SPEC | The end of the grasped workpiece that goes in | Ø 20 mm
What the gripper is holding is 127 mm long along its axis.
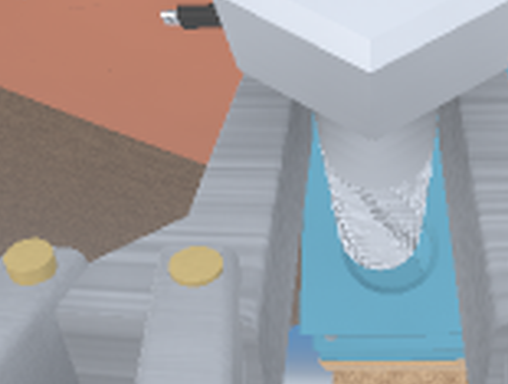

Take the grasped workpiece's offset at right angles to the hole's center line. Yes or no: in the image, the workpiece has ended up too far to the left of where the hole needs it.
Yes
